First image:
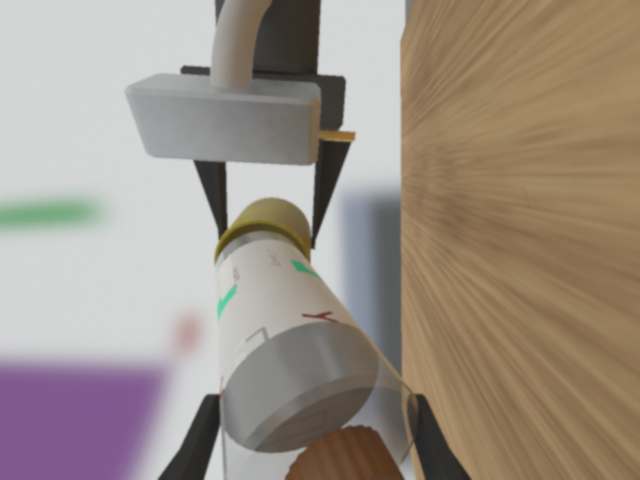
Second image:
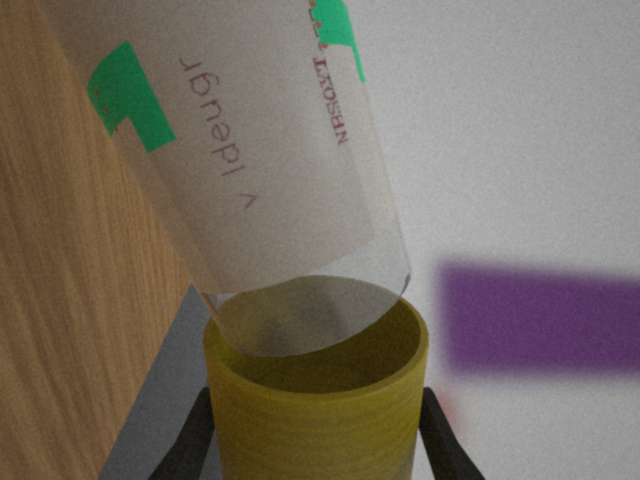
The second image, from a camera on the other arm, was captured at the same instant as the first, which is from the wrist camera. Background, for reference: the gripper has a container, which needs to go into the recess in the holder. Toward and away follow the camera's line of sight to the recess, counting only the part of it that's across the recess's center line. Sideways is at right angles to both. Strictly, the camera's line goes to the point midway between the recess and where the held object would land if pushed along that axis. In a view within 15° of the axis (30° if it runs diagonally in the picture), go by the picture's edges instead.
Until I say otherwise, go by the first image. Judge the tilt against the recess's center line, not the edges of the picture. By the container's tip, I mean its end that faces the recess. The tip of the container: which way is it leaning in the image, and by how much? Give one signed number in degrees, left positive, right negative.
17°
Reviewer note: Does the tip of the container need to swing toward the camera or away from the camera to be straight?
The tip needs to swing 9° toward the camera.
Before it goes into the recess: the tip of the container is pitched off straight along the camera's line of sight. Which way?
Away from the lens
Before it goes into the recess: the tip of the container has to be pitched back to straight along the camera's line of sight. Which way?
Toward the lens
